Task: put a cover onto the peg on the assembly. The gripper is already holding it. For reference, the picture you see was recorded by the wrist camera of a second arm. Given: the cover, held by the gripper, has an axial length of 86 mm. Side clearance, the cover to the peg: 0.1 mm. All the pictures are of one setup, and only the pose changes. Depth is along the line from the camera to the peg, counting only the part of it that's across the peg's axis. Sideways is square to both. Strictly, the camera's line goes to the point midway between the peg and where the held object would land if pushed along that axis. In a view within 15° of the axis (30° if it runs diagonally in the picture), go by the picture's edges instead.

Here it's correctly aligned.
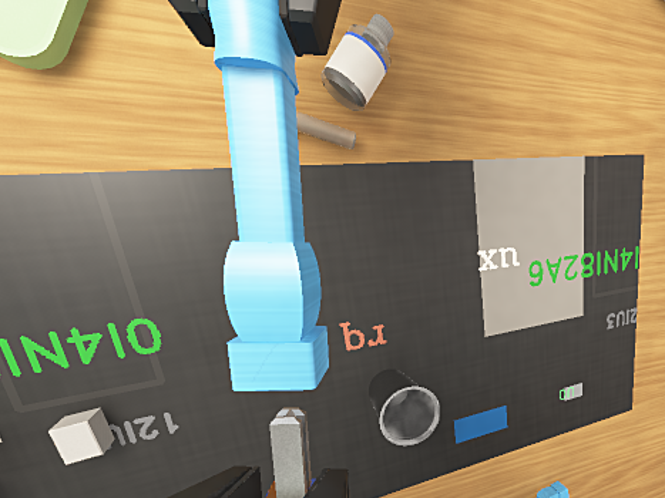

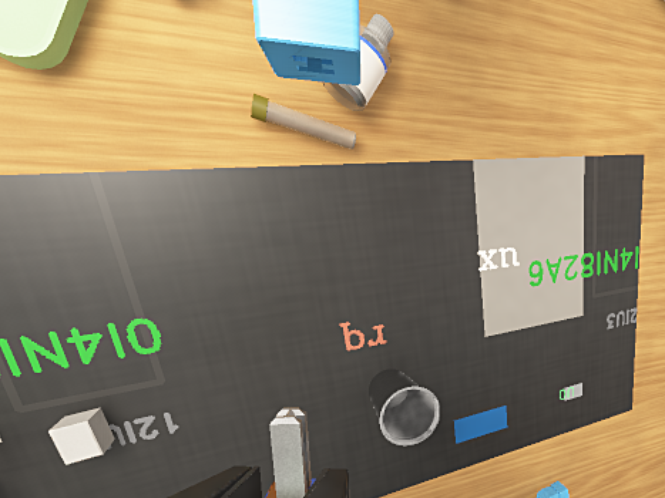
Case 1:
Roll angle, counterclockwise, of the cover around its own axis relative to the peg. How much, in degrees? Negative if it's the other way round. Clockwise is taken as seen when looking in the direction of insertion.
+5
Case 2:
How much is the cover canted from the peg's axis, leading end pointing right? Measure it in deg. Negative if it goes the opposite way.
0
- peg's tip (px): (288, 412)
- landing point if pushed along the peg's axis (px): (333, 415)

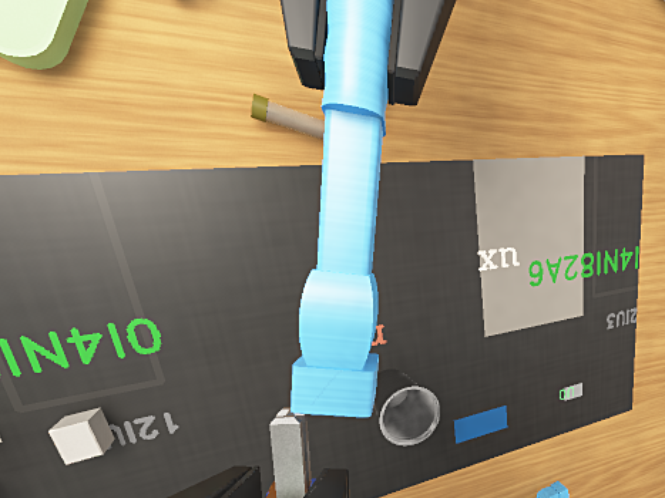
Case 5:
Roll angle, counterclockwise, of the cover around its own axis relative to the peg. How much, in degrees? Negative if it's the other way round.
0
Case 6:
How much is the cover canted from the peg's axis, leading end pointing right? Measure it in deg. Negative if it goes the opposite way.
-6
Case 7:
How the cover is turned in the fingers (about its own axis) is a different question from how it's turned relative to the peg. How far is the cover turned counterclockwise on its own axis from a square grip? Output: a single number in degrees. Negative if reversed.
0
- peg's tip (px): (288, 412)
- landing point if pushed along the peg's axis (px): (337, 412)

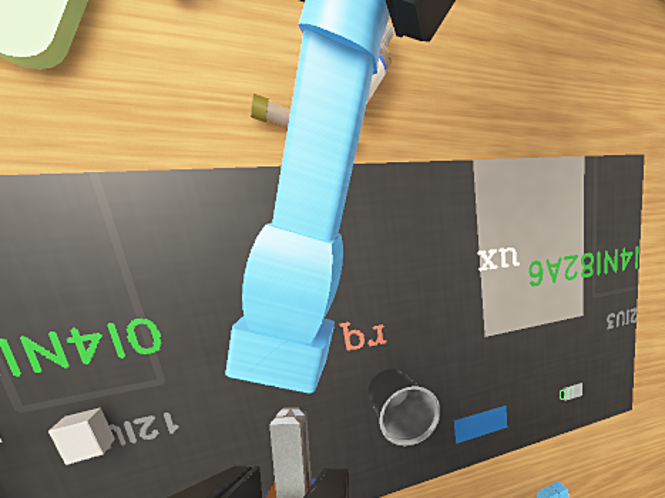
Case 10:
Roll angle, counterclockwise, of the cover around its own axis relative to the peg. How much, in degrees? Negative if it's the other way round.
+2
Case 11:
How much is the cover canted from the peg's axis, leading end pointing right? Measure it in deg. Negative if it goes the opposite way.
-13
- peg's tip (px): (288, 412)
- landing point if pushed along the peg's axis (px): (285, 420)

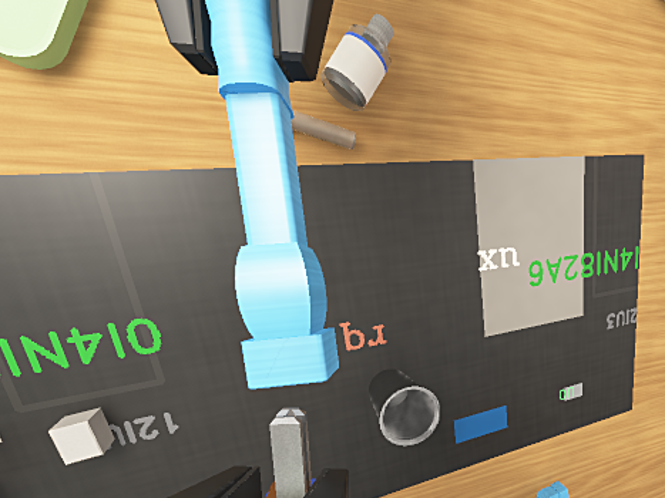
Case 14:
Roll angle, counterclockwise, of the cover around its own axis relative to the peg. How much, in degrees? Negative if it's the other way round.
0
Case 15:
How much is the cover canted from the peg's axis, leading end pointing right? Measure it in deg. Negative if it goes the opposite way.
+3
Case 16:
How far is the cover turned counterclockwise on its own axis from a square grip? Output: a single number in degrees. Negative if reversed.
0
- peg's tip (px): (288, 412)
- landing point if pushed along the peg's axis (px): (300, 407)

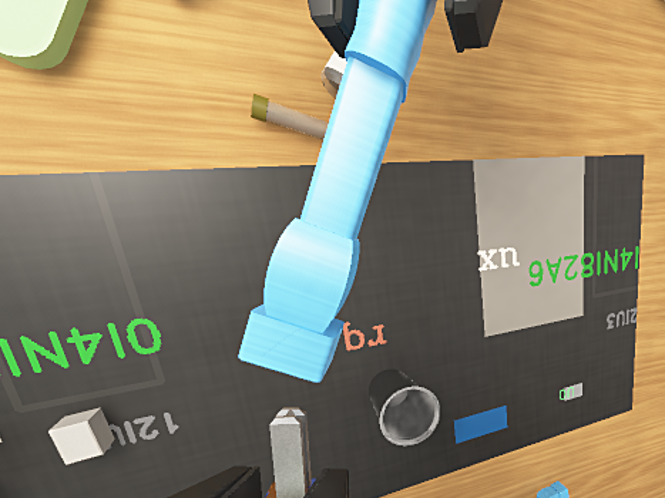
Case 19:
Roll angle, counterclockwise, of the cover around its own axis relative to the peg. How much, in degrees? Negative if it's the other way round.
+1
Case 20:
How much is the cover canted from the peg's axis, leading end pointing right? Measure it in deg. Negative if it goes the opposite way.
-19
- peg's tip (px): (288, 412)
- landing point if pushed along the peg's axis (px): (293, 413)

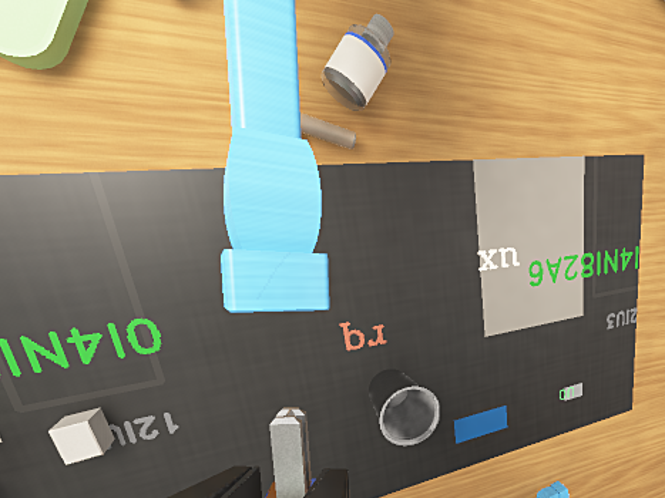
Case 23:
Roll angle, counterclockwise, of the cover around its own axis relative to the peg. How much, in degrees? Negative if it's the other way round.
+25
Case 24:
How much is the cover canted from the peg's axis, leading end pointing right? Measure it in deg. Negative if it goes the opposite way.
-2
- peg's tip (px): (288, 412)
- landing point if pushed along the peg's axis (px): (286, 431)

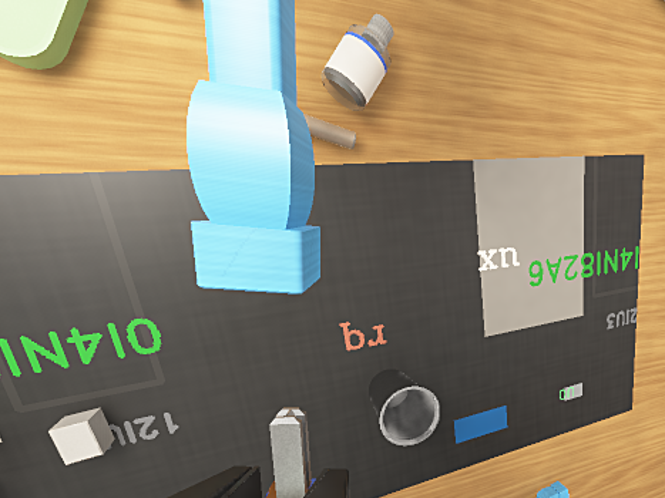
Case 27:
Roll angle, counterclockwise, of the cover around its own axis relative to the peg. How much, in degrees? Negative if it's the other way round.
0
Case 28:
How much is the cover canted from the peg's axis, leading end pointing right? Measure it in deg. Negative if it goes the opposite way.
-2
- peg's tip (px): (288, 412)
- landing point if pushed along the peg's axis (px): (280, 436)
